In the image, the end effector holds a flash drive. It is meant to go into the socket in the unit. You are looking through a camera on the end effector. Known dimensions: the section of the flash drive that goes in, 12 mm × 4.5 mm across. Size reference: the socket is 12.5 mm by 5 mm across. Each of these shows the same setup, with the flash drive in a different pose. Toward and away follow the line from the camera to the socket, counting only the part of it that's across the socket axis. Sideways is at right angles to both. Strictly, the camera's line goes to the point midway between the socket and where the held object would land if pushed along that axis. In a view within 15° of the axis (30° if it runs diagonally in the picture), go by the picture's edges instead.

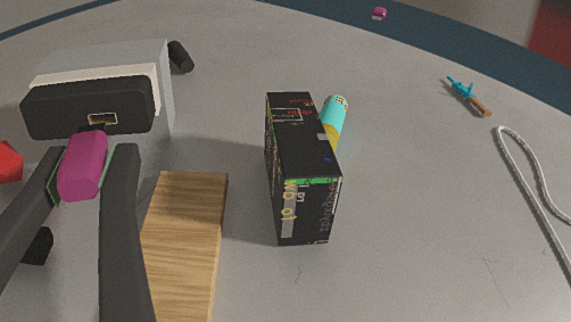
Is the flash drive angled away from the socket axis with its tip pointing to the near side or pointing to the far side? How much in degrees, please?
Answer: Far side, 10°

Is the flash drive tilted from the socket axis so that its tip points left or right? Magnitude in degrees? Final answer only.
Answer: Left, 4°

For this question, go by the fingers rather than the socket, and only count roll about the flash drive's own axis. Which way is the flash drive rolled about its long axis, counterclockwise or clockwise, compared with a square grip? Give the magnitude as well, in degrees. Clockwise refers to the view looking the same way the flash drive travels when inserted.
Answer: Counterclockwise, 1°

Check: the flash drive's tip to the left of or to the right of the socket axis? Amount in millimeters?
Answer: Left, 2 mm

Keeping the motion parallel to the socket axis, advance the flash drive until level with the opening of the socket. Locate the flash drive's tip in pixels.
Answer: (98, 117)

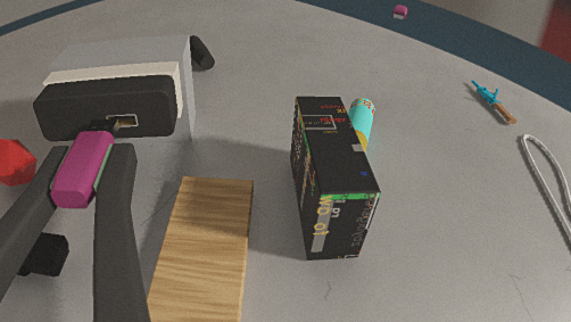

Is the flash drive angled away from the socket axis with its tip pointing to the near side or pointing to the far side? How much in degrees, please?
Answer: Near side, 1°

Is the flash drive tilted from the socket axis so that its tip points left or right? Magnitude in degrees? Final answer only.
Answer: Right, 2°

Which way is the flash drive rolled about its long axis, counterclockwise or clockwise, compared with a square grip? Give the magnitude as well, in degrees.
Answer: 0°

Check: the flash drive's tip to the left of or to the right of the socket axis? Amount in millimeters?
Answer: Left, 6 mm

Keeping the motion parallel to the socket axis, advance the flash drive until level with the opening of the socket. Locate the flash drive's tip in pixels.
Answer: (106, 121)

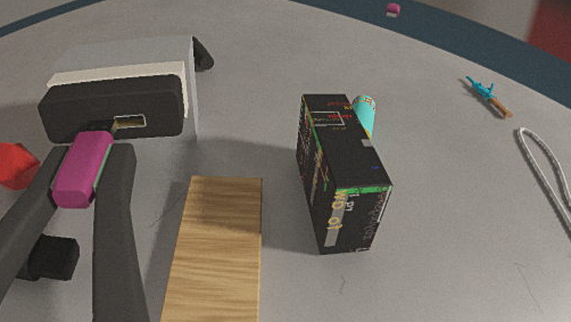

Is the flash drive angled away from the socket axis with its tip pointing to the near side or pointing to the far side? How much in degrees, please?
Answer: Near side, 1°

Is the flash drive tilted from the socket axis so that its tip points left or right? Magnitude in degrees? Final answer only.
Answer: Right, 2°

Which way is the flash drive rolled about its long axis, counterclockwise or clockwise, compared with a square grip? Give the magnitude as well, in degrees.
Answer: 0°

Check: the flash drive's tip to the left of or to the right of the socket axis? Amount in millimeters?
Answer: Left, 10 mm

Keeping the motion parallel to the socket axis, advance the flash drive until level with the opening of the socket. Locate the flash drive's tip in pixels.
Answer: (104, 122)

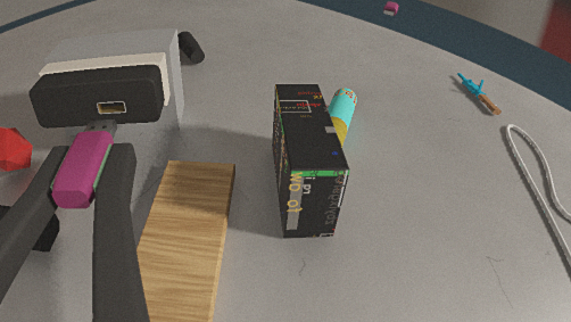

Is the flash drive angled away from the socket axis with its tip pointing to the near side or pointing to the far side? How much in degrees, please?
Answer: 0°

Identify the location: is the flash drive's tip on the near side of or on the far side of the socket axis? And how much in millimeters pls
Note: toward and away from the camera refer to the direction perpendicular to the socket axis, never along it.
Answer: 0 mm

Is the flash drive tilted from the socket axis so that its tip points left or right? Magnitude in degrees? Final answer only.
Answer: 0°

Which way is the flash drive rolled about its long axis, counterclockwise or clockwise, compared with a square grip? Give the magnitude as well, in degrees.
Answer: 0°

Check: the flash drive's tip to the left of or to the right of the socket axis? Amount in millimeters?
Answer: 0 mm

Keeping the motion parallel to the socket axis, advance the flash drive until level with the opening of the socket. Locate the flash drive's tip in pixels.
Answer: (111, 107)

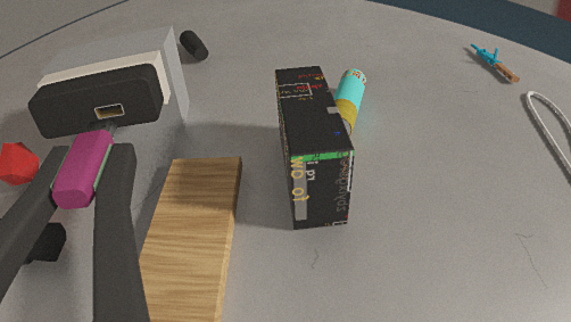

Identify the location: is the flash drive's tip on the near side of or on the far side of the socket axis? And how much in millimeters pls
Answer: 0 mm

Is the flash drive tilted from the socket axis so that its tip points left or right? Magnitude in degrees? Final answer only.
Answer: 0°

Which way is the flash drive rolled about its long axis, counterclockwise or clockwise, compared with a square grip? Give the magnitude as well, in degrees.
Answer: Counterclockwise, 7°

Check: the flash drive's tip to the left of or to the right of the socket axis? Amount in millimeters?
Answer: 0 mm

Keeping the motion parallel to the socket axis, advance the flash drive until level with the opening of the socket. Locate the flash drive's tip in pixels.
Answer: (109, 111)

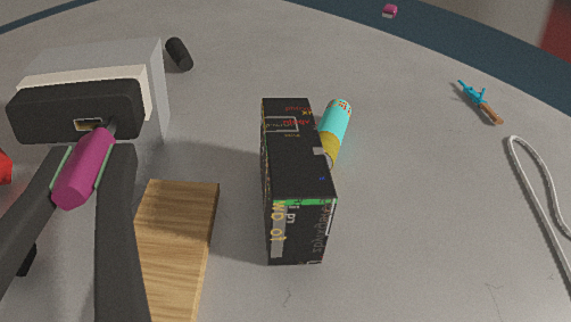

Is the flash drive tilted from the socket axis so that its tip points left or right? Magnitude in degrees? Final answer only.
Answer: Right, 3°

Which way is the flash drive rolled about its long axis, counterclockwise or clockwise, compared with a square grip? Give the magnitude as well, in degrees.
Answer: Counterclockwise, 28°

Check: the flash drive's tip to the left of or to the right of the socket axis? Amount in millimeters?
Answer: Right, 7 mm

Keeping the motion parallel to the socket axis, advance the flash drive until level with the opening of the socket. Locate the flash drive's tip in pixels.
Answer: (107, 123)

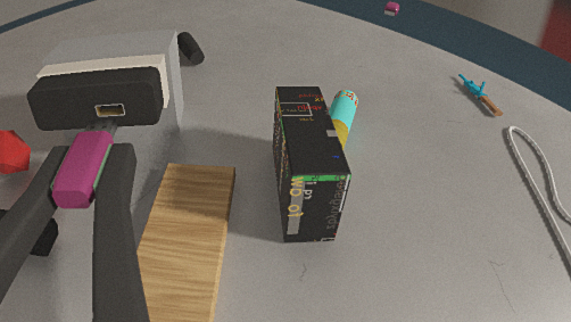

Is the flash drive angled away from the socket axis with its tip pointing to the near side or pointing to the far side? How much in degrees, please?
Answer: 0°

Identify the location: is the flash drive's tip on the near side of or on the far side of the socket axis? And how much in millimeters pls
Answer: 0 mm

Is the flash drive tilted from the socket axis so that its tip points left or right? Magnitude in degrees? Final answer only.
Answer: 0°

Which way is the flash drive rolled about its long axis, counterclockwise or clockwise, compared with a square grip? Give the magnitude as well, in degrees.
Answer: 0°

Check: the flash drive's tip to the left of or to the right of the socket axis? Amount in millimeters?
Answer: 0 mm

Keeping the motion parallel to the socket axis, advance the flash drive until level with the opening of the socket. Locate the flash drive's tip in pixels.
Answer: (109, 110)

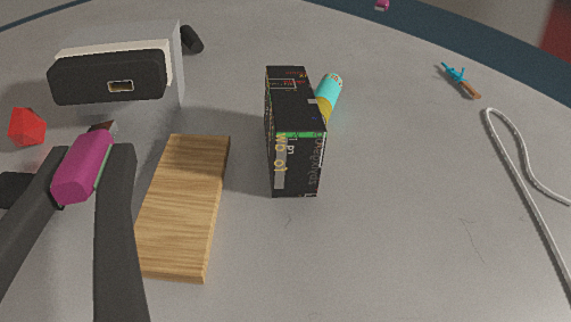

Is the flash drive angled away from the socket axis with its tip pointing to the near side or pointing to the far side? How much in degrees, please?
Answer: Far side, 4°

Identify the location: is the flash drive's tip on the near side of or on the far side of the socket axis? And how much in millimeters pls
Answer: Near side, 1 mm

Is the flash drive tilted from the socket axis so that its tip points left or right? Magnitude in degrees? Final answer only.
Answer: Right, 3°

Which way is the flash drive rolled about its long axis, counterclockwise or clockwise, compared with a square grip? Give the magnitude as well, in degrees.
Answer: Counterclockwise, 12°

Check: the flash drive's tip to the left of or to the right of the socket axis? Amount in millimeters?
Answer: Right, 2 mm

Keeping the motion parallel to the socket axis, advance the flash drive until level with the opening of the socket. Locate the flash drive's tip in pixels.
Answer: (124, 85)
